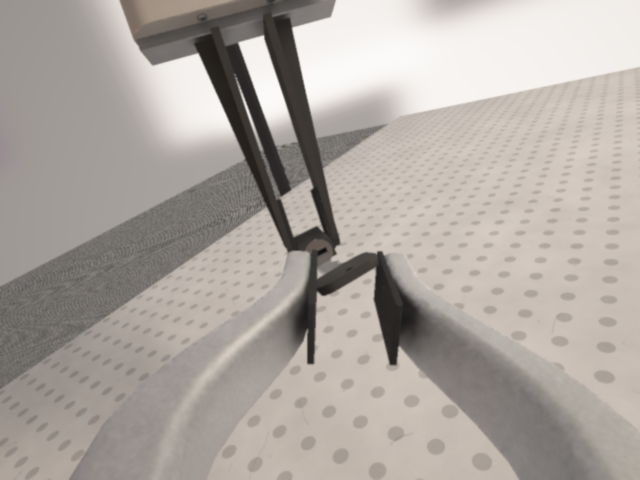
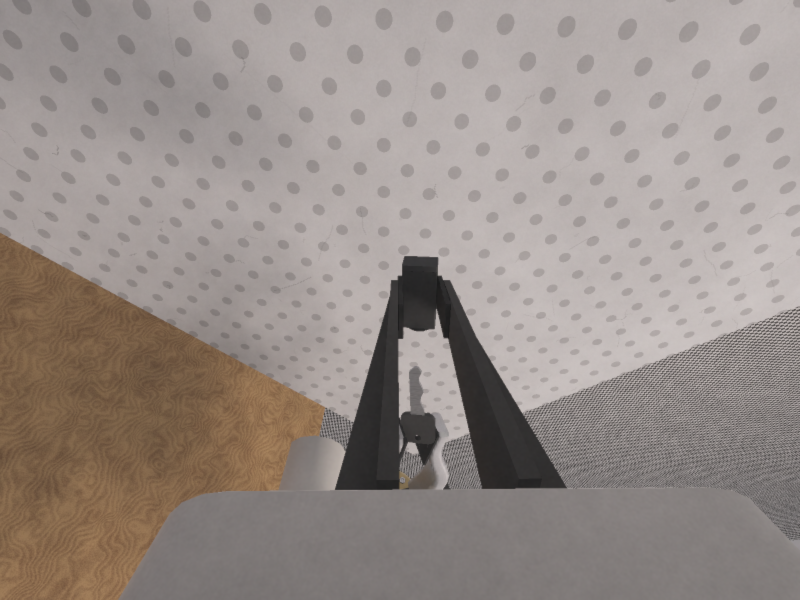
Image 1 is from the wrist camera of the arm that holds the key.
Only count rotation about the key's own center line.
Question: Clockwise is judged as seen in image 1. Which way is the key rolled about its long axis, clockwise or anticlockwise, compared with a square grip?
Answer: Anticlockwise
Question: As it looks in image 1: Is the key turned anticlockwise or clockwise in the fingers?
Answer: Anticlockwise
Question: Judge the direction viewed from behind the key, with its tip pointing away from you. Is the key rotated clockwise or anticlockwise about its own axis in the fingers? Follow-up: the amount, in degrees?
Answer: 31° anticlockwise
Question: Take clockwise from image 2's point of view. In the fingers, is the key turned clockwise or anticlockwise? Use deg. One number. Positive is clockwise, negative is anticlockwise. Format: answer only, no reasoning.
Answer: 31
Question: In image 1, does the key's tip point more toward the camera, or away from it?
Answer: Away
